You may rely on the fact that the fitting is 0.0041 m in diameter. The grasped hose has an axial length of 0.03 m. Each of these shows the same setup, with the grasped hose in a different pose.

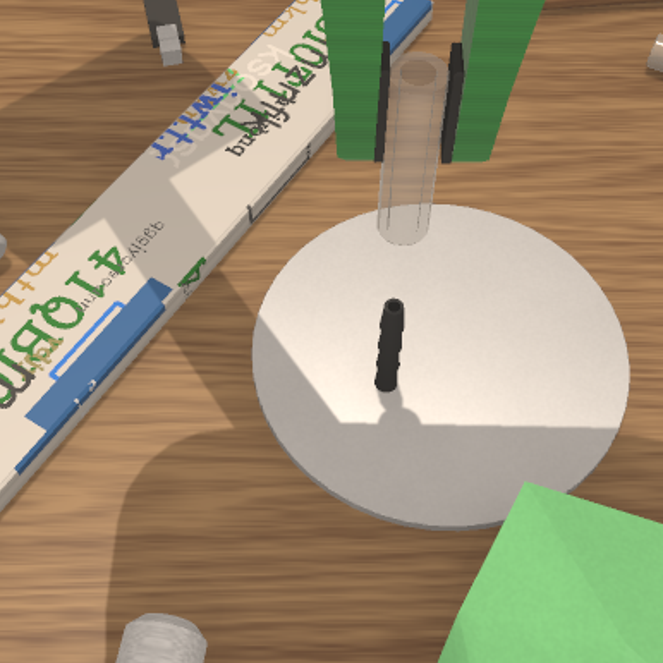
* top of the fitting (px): (394, 306)
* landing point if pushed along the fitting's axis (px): (394, 306)

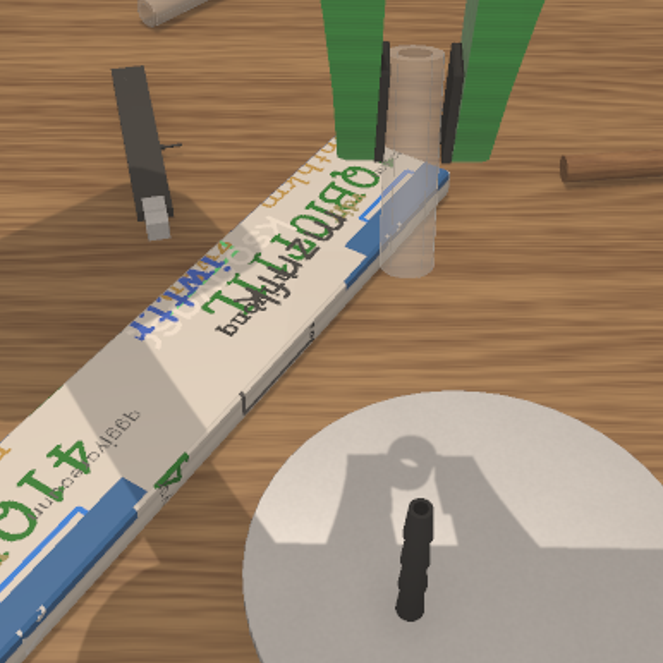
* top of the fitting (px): (421, 508)
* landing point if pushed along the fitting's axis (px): (400, 334)
